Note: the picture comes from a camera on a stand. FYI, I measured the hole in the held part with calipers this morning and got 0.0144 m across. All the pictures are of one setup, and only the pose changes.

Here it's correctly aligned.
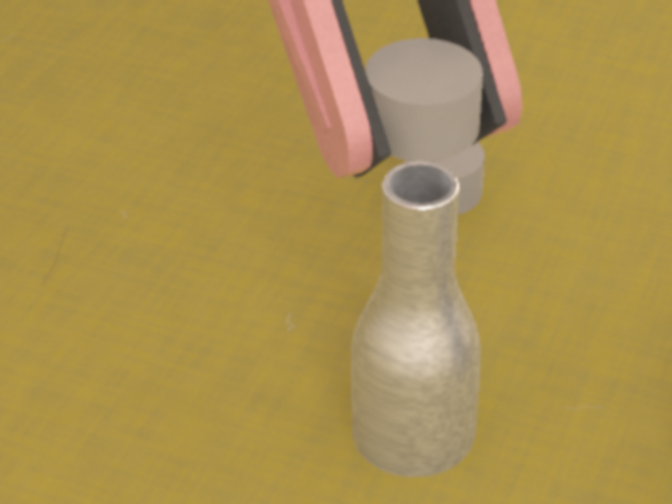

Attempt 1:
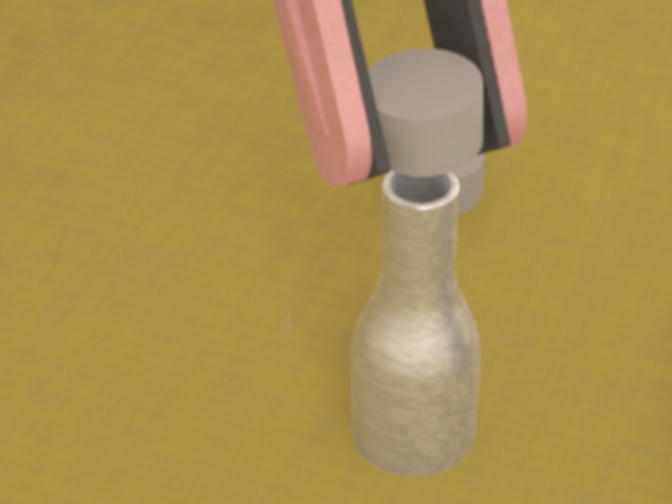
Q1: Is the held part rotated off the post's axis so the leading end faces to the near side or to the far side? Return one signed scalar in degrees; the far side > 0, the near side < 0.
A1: 2
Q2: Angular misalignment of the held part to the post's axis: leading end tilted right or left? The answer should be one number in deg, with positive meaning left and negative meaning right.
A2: -3
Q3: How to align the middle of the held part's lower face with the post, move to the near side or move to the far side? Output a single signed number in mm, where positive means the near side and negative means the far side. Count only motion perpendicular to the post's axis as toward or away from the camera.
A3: -7.1
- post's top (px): x=420, y=183

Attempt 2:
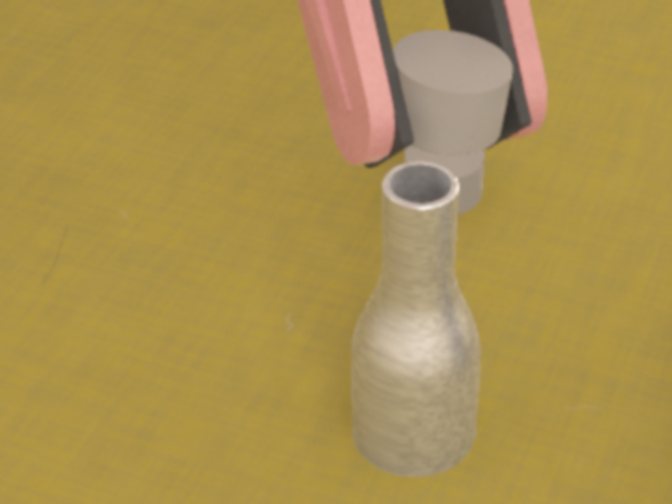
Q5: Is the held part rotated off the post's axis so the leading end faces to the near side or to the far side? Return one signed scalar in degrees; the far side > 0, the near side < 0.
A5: -4
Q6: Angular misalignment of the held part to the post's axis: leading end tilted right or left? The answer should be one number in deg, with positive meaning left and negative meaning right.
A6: 6
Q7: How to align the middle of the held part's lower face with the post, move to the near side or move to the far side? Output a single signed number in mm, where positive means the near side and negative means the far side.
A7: -7.0
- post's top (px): x=420, y=183

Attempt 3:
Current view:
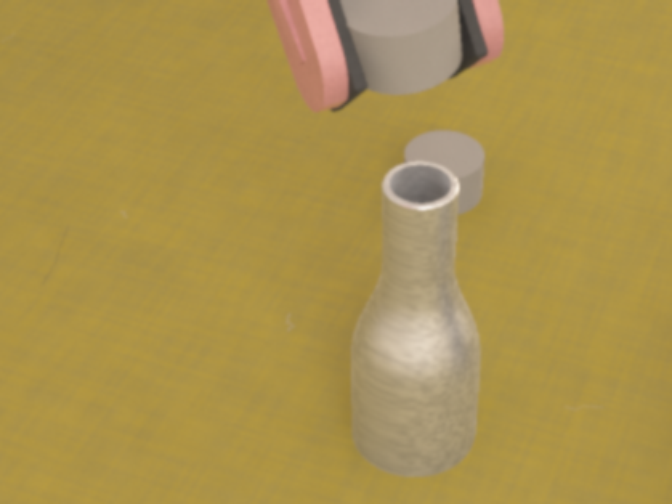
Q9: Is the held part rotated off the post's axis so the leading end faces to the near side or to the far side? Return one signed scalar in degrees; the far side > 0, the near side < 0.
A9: 3
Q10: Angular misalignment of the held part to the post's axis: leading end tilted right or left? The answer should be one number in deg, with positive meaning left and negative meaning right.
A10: -6
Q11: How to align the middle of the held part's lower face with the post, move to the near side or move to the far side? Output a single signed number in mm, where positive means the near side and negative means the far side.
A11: 3.1
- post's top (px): x=420, y=183

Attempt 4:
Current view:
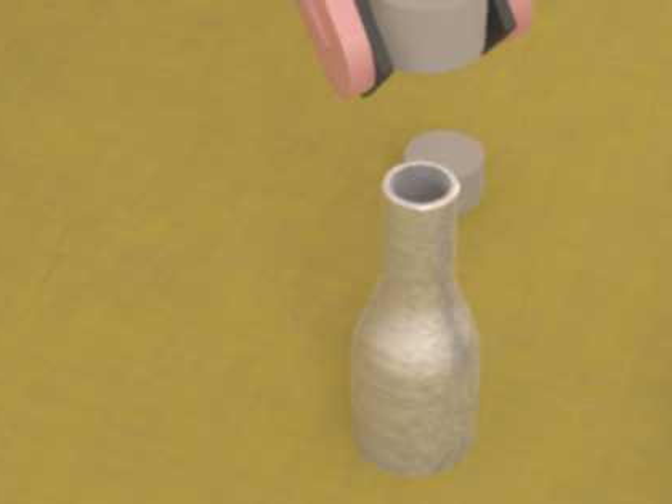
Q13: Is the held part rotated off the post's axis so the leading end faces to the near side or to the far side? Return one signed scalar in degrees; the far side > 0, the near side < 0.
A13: 0
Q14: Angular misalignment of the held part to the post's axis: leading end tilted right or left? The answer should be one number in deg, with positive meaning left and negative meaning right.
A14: 0
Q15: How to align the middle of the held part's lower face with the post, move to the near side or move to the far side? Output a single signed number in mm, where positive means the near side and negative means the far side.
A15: -0.2
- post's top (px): x=420, y=183

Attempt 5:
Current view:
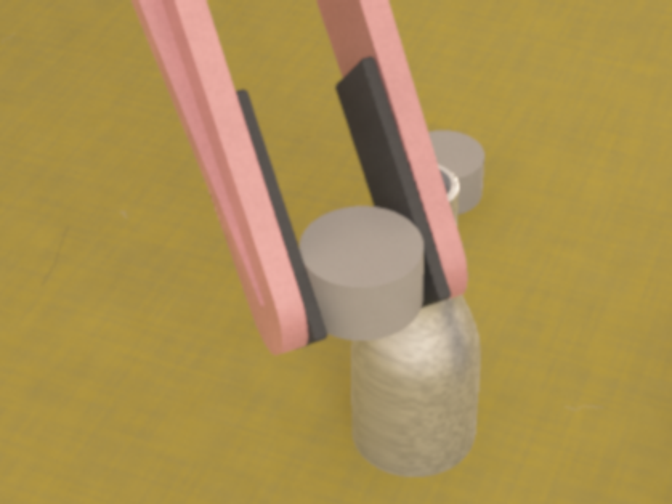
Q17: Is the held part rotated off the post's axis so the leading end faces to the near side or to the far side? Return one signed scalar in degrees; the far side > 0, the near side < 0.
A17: 0
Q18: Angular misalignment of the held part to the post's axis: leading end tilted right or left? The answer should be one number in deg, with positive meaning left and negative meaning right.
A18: -1
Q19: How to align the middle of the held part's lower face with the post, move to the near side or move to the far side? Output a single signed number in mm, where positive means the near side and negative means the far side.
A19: -30.7
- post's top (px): x=420, y=183

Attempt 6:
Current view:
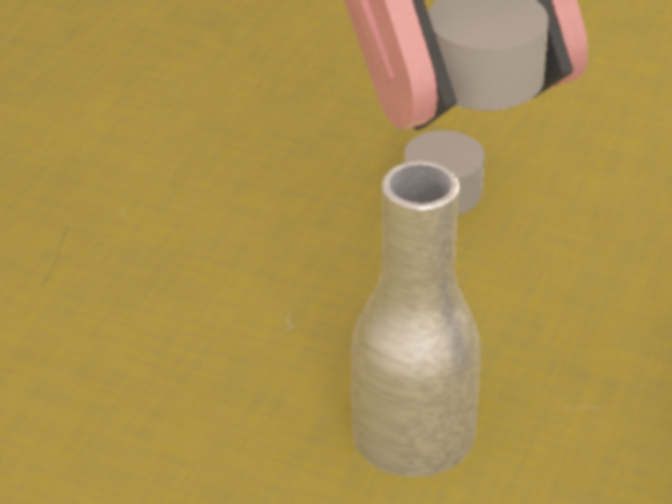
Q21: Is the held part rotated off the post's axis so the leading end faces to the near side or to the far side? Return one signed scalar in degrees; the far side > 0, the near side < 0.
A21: -1
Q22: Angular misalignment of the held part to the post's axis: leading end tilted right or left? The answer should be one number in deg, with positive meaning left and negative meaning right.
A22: -1
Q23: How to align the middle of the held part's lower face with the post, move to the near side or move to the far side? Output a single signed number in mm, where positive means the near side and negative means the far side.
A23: 1.0
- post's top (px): x=420, y=183

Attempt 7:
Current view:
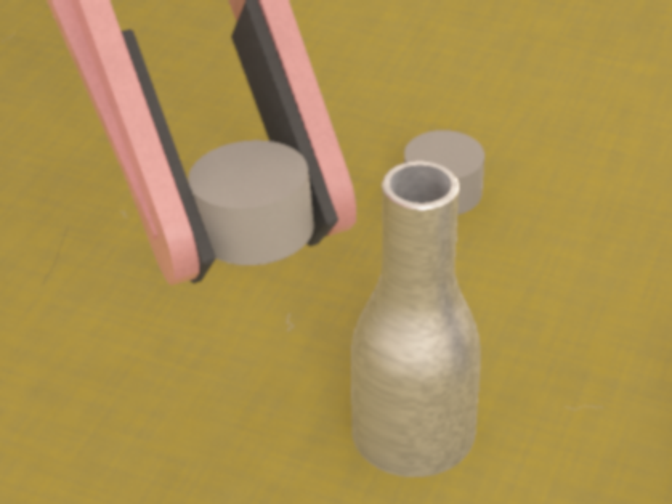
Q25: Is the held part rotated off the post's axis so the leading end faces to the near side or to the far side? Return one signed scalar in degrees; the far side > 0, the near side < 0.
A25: -4
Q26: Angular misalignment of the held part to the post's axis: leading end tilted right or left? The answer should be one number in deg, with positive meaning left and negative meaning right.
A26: -3
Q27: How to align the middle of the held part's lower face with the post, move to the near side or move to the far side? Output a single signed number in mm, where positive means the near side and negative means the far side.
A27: -14.6
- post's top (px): x=420, y=183
